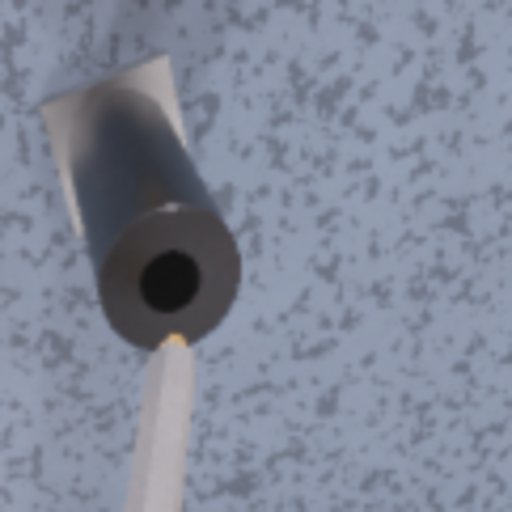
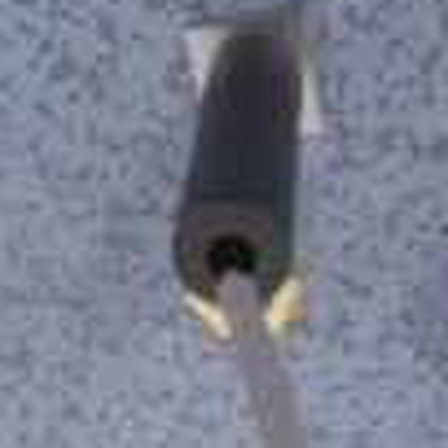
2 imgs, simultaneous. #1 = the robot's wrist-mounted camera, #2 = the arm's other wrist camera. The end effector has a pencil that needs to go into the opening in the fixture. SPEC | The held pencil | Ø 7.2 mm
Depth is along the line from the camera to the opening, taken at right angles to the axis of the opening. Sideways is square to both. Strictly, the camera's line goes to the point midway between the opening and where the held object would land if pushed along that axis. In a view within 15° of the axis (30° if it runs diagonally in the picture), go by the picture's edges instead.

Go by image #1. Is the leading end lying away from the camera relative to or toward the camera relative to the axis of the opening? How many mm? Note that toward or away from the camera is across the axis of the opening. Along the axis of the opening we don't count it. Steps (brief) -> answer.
Image #1: leading end at (176, 333), opening at (170, 282)
Image #2: leading end at (229, 270), opening at (231, 258)
Let g be the gap along the axis, d the offset away from image #1's camera, and s the offset to the right in image #1
s ≈ -1.7 mm
In image #1 it looks 7.0 mm out along the axis: 0.36 g + 0.93 d + 0.01 s = 7.0
In image #2 it looks 2.1 mm out along the axis: 0.5 g - 0.77 d + 0.38 s = 2.1
Solving: g = 10.7 mm, d = 3.4 mm
=> 3.4 mm away
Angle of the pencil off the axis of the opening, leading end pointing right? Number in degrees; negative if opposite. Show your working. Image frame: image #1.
Leading end at (176, 333)
30 mm back along its center line: (161, 448)
If it were straight, that would be at (208, 422)
The difference has a component of 53.4 px left
At about 7.83 px/mm, that's 53.4 / 7.83 = 6.8 mm
Its rear end leans asin(6.8 / 30) = 13° that way, so its leading end points right
=> 13
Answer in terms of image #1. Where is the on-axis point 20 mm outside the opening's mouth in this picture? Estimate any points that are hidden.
(189, 332)
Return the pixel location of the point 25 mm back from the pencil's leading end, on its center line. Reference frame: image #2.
(251, 338)
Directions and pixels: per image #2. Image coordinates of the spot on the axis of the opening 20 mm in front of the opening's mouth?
(223, 319)
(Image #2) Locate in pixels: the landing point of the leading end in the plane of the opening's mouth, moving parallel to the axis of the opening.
(233, 239)
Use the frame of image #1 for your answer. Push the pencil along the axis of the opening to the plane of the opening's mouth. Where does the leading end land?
(167, 307)
